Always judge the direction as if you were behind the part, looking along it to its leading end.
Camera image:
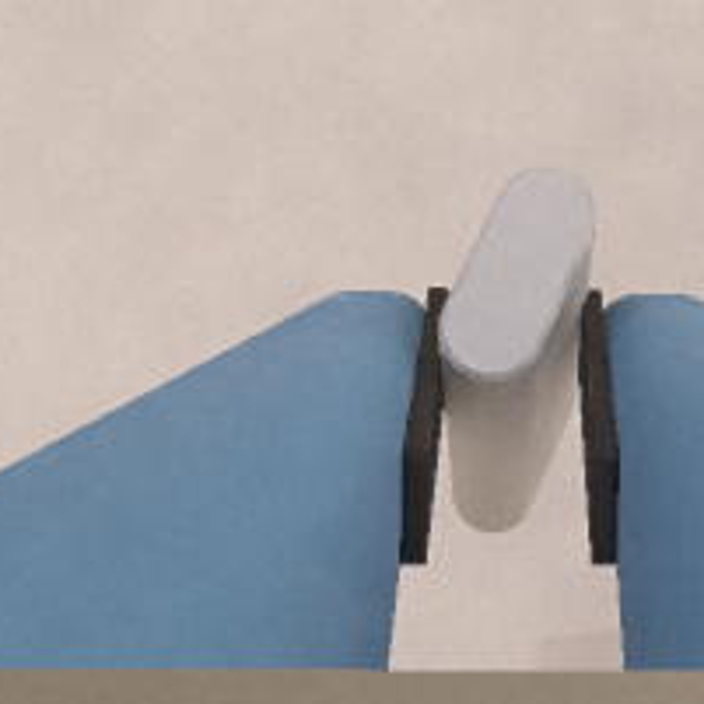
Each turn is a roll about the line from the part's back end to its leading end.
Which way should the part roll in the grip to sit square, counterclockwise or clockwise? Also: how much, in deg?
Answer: Counterclockwise, 23.6°
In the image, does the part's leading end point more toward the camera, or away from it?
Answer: Away
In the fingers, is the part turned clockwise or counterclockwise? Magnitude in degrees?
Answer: Clockwise, 23.6°
